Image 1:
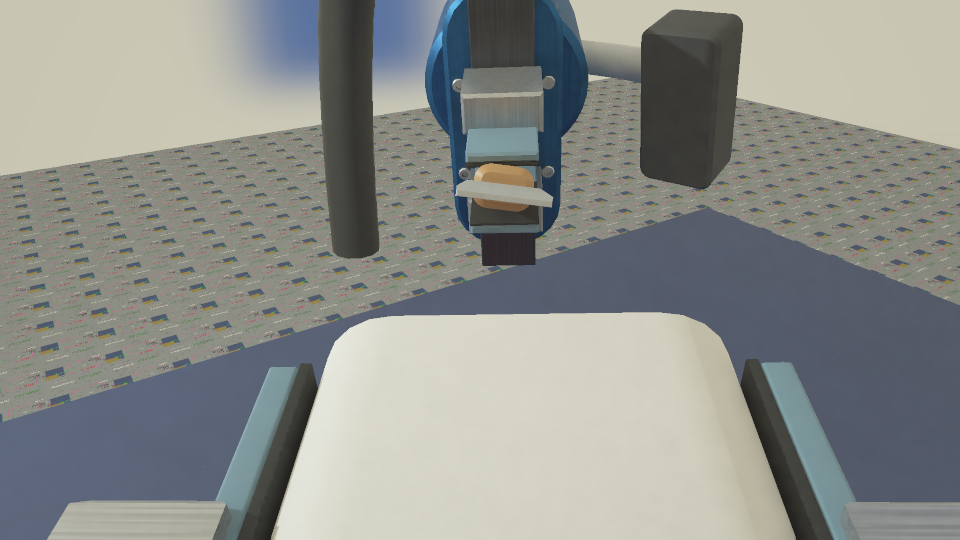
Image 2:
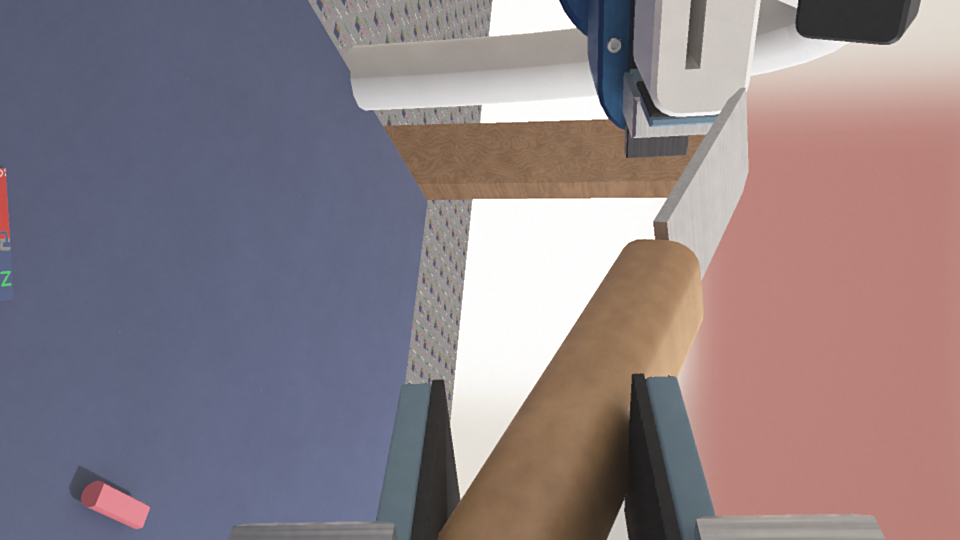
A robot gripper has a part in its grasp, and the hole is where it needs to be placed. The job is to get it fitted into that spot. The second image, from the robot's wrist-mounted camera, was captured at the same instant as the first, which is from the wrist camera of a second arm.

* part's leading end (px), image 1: [504, 198]
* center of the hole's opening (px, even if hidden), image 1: [539, 409]
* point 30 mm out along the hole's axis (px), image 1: [533, 264]
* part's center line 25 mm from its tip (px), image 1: [503, 192]
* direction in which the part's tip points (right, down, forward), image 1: [-0.03, 0.15, -0.99]
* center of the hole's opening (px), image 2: [696, 29]
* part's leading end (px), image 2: [744, 130]
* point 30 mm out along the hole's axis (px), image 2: [725, 67]
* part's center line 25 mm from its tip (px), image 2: [712, 190]
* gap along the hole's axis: 53.3 mm
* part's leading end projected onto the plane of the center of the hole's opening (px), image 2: [688, 48]
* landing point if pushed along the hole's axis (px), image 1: [499, 418]
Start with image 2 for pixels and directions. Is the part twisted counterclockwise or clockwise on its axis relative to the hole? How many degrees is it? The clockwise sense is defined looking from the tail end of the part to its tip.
counterclockwise, 9 degrees
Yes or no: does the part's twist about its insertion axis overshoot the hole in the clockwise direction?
No
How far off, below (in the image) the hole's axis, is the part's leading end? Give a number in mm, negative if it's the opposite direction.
4.9
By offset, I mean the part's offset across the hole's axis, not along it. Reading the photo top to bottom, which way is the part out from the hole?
Toward the bottom
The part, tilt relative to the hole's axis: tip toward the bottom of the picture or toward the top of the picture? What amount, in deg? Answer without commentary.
up, 4 degrees
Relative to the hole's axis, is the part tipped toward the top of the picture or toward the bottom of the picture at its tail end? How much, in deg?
down, 4 degrees
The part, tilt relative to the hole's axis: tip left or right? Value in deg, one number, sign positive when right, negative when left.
26
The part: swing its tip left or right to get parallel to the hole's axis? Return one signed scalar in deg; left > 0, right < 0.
26
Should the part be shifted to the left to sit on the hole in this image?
No
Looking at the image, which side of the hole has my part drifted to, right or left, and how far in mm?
Left, 1.2 mm
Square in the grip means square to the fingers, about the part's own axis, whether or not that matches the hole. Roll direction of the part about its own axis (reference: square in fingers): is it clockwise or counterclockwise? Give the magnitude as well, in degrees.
counterclockwise, 9 degrees
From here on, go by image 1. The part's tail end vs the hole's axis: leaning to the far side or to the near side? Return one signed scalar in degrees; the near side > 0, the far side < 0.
-26
